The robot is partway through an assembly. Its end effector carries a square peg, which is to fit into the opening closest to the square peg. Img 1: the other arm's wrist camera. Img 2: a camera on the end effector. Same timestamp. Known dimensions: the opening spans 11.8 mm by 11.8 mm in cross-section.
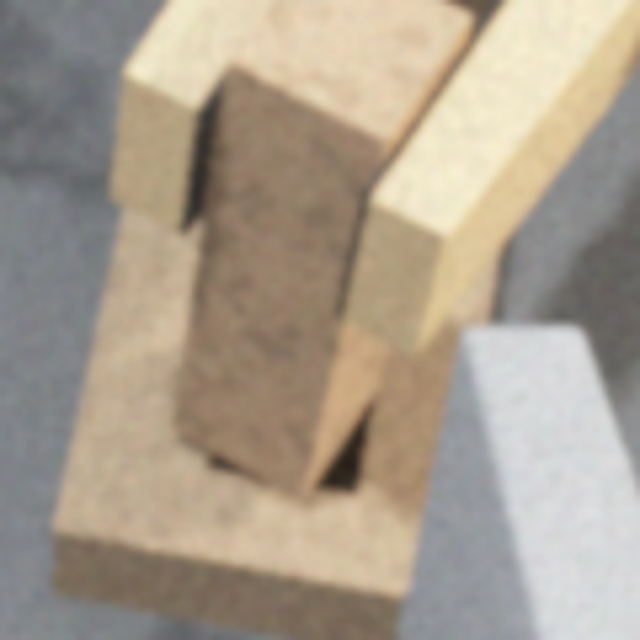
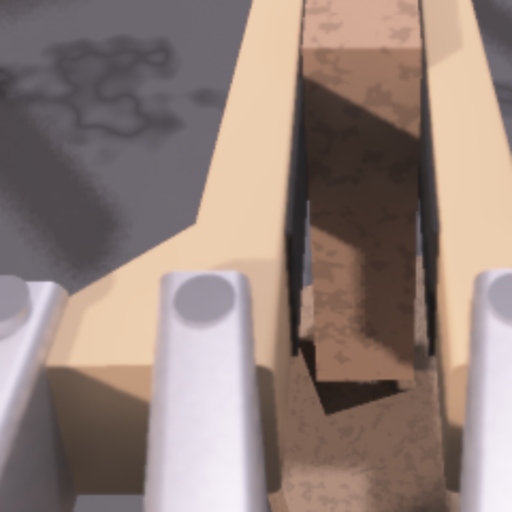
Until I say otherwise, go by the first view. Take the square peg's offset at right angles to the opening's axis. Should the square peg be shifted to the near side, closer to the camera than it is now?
No
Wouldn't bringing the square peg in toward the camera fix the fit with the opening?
No
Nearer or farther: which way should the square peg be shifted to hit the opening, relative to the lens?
Farther
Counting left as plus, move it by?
-2 mm
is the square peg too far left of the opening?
yes
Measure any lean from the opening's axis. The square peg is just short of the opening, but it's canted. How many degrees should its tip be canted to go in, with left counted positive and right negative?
-2°
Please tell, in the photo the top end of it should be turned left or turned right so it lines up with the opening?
left
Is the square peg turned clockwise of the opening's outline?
Yes.
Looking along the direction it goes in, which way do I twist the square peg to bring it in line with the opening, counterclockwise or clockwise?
Twist it 20° counterclockwise.
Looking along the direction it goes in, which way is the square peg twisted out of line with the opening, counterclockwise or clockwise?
It's twisted 20° clockwise out of line.
